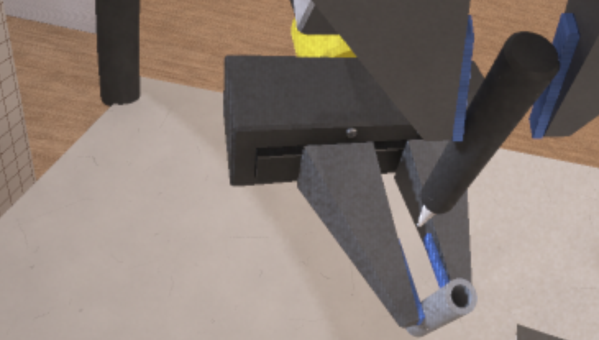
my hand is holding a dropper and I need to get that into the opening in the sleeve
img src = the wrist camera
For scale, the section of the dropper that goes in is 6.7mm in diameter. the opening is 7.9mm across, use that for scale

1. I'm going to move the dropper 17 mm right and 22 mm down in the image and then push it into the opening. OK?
No. Swing the dropper's tail end 8° right and 3° up in the image, pivoting on its tip. Then make that move, and push it straight in.
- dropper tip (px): [419, 224]
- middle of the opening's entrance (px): [461, 296]
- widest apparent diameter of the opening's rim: 24 px
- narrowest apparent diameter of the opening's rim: 20 px
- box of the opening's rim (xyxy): [450, 284, 471, 308]
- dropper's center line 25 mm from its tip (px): [436, 199]
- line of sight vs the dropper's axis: 21°
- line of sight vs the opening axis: 27°
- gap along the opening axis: 2 mm
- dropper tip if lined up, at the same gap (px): [464, 294]
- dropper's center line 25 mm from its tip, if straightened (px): [446, 197]
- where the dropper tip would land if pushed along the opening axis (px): [417, 226]
